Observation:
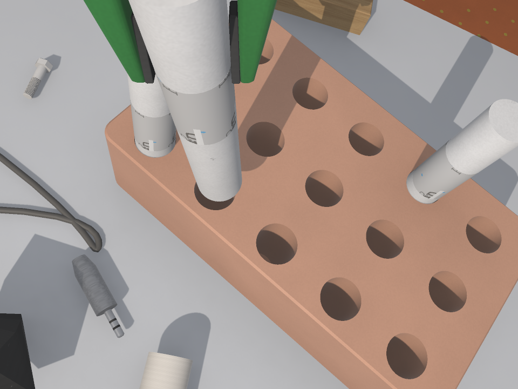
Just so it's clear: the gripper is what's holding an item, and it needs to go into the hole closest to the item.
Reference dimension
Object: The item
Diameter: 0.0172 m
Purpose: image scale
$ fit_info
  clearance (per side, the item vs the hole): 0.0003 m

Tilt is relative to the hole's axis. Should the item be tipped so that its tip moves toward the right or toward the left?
Its tip should move toward the left.
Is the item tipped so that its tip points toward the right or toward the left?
Its tip points toward the right.
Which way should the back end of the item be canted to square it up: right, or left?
It should be canted right.
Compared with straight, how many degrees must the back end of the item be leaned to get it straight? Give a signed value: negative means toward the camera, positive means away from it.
+6°
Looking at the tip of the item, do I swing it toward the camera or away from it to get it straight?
Toward
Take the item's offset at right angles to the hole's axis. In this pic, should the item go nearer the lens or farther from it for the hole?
Farther
